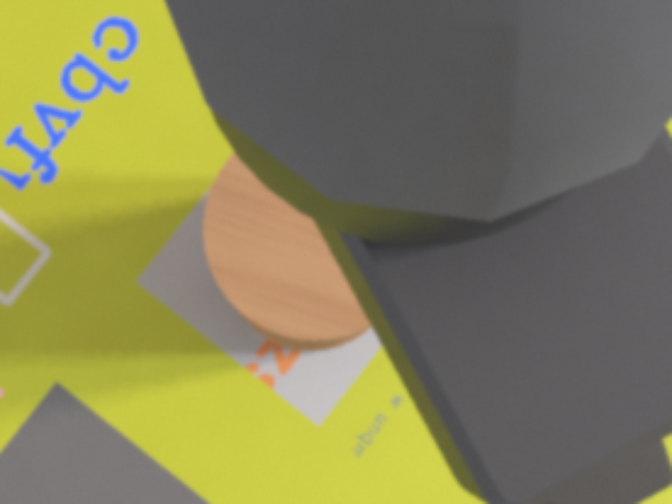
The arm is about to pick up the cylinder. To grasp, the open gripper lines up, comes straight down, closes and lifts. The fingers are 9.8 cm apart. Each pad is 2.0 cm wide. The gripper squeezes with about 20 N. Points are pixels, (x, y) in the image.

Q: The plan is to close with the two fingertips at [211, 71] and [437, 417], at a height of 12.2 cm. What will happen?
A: The fingers miss it, and close on air.
